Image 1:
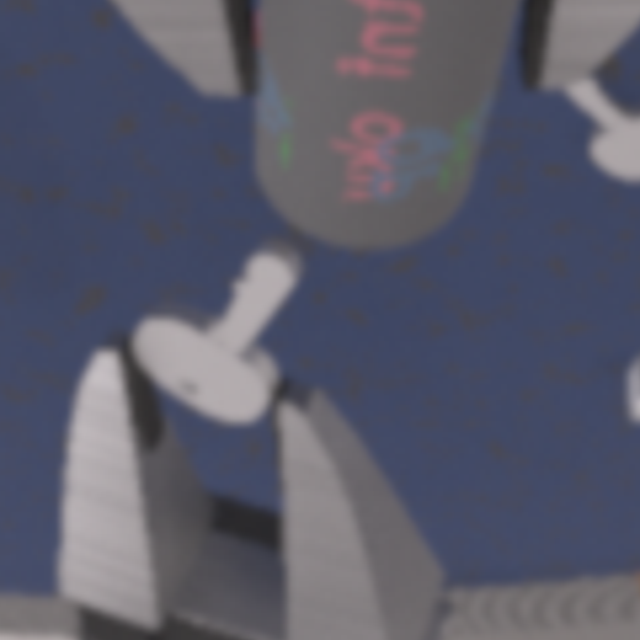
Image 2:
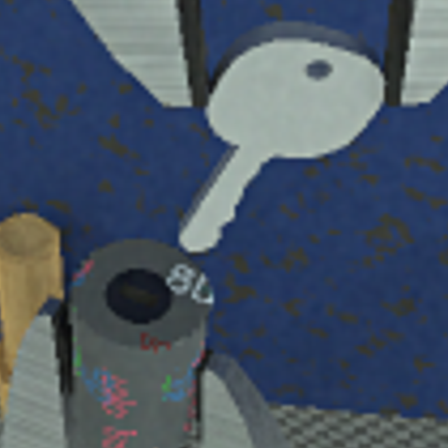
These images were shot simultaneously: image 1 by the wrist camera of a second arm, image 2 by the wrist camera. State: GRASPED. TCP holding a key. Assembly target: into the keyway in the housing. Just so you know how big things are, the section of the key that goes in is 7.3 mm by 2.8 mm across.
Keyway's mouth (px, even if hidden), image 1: (363, 165)
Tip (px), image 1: (283, 252)
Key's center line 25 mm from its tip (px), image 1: (233, 322)
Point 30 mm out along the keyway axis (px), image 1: (346, 282)
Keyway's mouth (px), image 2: (138, 295)
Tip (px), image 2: (191, 245)
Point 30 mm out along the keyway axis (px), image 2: (145, 195)
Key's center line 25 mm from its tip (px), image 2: (247, 163)
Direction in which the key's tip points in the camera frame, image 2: [-0.46, 0.66, 0.59]
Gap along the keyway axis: 21.8 mm
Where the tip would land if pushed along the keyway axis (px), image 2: (183, 314)
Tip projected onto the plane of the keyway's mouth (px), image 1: (288, 163)
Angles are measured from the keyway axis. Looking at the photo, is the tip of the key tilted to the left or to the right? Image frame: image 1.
To the right.
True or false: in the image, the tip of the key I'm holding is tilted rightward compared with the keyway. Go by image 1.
True
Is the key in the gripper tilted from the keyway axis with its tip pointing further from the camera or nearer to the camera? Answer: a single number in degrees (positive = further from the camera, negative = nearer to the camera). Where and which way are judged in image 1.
-1
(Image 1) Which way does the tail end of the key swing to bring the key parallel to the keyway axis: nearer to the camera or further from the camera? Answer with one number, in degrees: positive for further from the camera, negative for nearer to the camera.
-1
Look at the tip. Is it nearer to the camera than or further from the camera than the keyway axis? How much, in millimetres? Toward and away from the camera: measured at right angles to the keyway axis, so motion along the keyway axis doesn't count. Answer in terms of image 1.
0.9 mm nearer
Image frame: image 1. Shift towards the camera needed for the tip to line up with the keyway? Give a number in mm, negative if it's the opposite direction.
-0.9
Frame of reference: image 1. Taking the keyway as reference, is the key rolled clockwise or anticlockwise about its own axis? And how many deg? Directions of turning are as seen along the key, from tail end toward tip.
25° anticlockwise
